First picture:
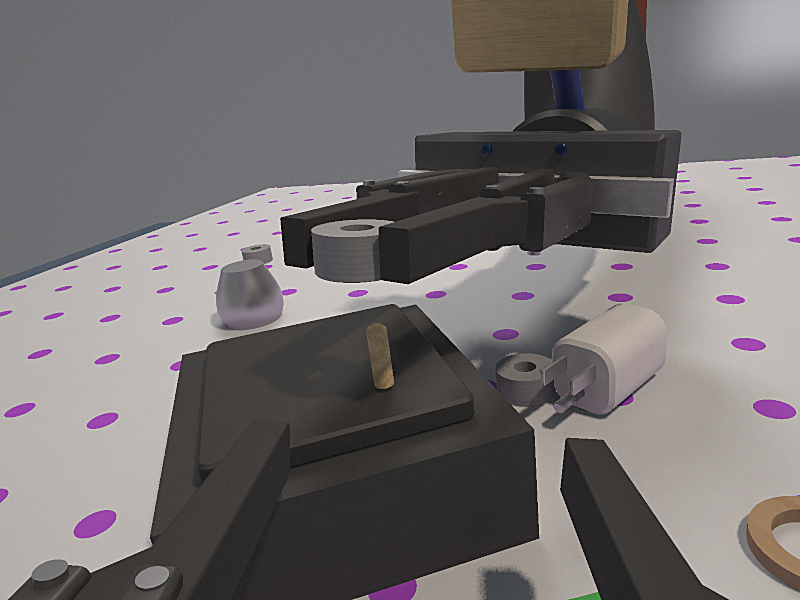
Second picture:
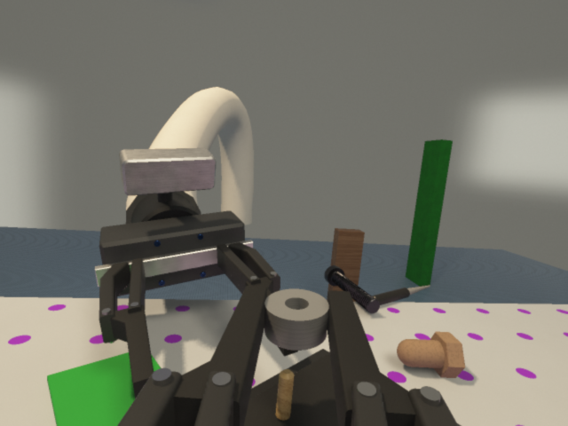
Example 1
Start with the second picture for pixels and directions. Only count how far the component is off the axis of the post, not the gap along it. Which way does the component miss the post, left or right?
right
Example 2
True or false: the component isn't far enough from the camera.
False
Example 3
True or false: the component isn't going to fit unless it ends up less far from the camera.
True
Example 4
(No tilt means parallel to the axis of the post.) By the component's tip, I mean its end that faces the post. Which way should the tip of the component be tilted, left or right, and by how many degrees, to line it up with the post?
Left, 3 degrees
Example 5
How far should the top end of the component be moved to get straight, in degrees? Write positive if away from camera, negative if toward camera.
+5°
